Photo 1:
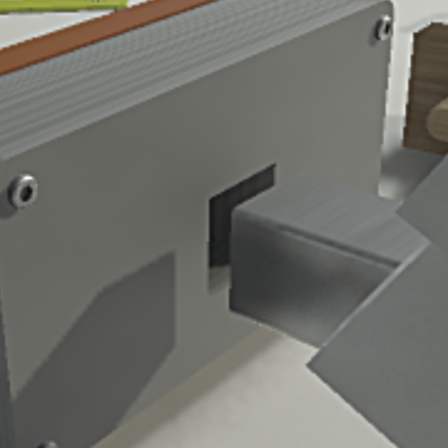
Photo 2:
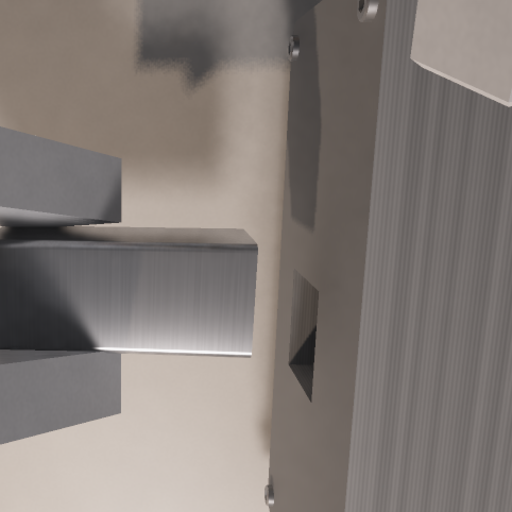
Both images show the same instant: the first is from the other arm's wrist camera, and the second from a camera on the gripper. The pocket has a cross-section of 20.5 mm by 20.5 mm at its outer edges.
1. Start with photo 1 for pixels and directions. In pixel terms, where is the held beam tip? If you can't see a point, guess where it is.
(266, 242)
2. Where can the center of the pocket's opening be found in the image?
(242, 230)
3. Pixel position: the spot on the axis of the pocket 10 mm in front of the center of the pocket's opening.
(288, 245)
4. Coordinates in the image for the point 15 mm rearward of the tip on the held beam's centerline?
(344, 269)
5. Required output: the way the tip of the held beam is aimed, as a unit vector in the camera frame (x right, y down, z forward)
[-0.67, -0.28, 0.68]
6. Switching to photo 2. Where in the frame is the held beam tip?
(246, 290)
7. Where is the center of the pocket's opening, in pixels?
(302, 331)
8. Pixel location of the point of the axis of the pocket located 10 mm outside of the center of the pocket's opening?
(248, 330)
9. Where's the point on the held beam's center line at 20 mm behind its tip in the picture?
(136, 287)
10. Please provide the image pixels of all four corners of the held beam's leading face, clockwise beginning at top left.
(242, 227), (258, 245), (251, 360), (236, 326)
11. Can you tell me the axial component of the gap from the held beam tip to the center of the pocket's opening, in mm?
11.4 mm
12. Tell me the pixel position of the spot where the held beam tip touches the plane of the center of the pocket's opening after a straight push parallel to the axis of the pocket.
(311, 290)
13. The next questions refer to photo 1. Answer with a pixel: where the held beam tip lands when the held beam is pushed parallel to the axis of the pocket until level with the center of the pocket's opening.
(212, 223)
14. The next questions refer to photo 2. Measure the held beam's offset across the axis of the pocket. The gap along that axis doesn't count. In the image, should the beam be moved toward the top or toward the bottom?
Bottom
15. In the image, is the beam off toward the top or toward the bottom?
Top
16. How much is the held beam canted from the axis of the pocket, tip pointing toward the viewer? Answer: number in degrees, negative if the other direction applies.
0
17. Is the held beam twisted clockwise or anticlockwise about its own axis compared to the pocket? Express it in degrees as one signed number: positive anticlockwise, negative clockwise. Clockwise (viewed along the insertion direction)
0
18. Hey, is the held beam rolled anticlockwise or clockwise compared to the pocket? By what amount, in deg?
0°
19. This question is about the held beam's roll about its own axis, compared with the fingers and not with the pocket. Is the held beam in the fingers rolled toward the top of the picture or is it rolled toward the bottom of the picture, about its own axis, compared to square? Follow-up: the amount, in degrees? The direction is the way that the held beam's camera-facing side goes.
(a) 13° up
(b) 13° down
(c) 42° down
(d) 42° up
b
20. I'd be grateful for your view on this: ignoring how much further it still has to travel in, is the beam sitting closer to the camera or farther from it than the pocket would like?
closer
